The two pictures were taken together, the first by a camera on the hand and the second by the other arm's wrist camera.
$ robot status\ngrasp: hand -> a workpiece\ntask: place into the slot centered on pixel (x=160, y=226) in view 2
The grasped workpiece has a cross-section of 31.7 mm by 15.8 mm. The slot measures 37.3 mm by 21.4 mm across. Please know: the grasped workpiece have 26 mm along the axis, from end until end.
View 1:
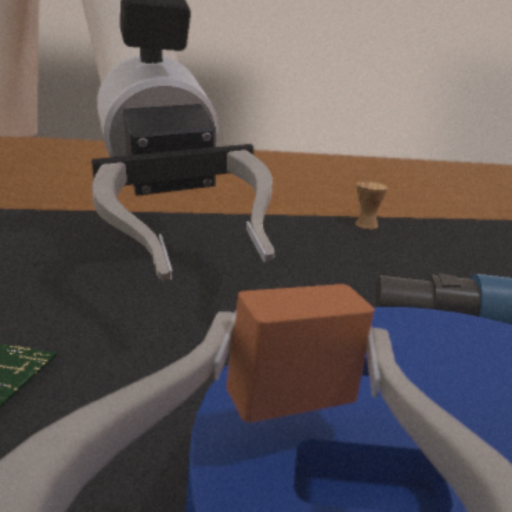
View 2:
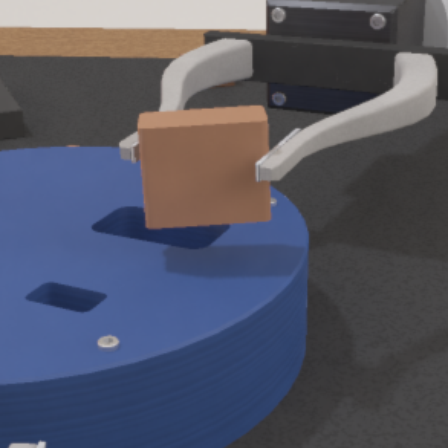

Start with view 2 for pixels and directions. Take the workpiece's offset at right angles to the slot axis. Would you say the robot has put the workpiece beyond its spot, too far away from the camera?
No

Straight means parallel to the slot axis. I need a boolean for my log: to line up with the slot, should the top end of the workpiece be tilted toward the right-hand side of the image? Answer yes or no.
yes

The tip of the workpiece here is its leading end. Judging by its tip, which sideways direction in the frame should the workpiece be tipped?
Left

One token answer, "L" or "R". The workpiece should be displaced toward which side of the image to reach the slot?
L

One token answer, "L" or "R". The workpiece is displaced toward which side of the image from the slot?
R

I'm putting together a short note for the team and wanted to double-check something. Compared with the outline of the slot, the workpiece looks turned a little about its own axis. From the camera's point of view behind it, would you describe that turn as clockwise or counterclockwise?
Counterclockwise

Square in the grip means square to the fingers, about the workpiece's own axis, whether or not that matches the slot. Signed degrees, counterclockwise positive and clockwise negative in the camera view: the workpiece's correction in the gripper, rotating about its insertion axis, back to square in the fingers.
-28°
